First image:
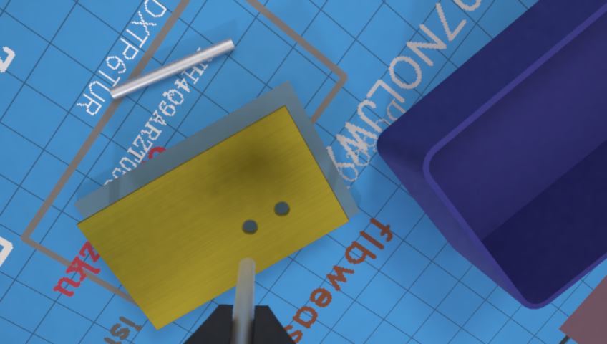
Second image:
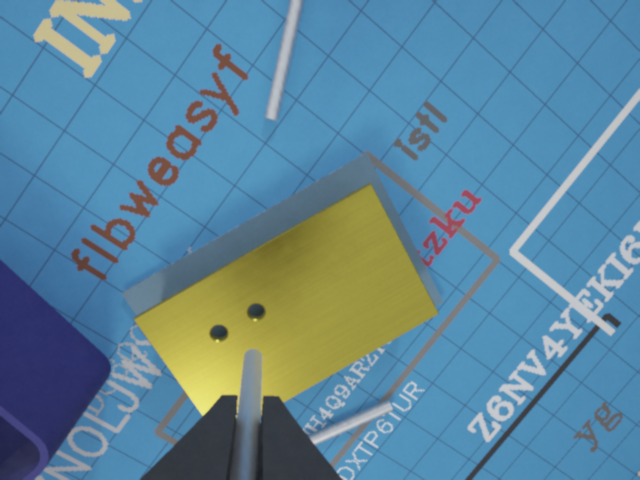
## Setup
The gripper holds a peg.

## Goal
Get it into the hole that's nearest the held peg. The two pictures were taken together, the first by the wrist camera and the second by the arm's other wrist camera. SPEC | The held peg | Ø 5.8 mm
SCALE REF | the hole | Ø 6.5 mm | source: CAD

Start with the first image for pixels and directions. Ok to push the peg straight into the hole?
Yes. It's lined up and straight, so push it straight in.
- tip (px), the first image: (247, 265)
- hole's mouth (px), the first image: (249, 227)
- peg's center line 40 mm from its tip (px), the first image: (242, 333)
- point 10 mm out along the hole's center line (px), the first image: (249, 235)
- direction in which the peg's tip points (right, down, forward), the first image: [-0.11, -0.21, 0.97]
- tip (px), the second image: (253, 357)
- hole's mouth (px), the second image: (256, 311)
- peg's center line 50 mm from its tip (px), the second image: (245, 467)
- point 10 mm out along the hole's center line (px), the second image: (255, 321)
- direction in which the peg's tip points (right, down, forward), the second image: [-0.11, -0.19, 0.97]
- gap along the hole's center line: 39.8 mm
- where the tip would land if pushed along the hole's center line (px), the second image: (256, 312)
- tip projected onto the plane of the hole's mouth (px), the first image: (249, 227)
